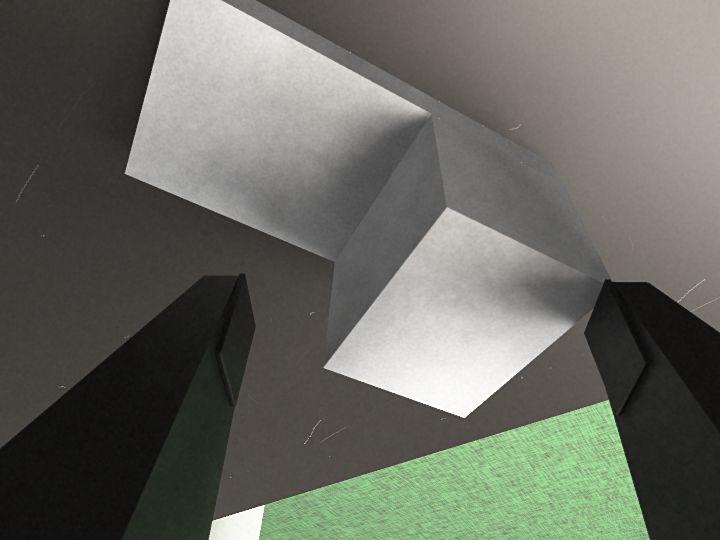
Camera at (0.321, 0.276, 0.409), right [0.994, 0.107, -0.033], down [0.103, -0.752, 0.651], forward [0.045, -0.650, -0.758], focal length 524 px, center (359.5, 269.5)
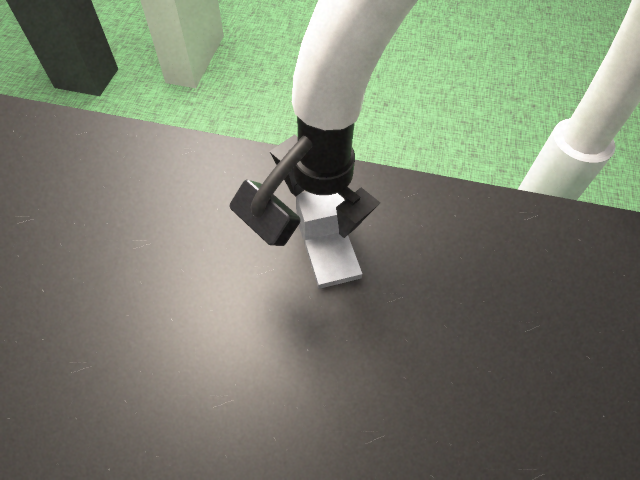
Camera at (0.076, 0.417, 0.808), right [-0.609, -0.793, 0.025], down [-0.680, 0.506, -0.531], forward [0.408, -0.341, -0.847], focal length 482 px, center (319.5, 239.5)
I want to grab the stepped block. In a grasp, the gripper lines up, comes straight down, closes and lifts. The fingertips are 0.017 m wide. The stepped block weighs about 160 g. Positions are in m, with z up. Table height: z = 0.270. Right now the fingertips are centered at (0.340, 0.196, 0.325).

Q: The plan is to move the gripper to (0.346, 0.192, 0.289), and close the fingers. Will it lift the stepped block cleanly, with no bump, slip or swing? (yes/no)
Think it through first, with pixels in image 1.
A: Open fingertips: (296, 223) and (569, 227)
Their height above the table: 0.019 m
Way in: clear.
The fingers overlap it by 0.035 m from their tips.
Width at the pads: 0.058 m
Once gripped, the pads press on it about 10° from head-on.
Weight: about 160 g
Center of mass: (403, 228), 0.016 m horizontally from the middle of where it's gripped
The pads can hold that.
Answer: yes

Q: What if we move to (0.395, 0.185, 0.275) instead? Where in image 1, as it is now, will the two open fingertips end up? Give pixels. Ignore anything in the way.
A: (455, 233) and (700, 237)

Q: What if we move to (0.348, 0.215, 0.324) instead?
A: (285, 232) and (665, 237)

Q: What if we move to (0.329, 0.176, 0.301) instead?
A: (231, 286) and (501, 291)

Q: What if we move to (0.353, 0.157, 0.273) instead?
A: (320, 279) and (539, 282)

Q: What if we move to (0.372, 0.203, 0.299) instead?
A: (394, 223) and (696, 227)

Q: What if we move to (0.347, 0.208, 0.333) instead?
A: (276, 291) and (664, 298)

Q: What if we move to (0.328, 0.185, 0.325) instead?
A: (202, 329) and (524, 335)
